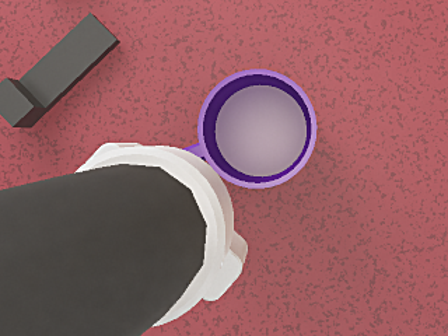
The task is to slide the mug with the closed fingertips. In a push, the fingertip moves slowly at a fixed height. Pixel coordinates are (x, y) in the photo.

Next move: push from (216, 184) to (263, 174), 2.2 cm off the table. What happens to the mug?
It slides, and turns counterclockwise by about 30° (seen from above).
